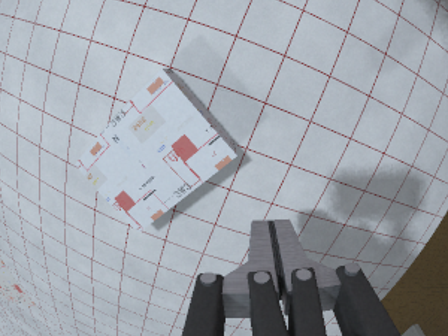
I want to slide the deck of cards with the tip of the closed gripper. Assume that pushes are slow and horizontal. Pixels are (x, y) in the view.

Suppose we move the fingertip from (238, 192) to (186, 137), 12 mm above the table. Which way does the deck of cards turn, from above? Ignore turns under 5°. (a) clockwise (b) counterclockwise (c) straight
b
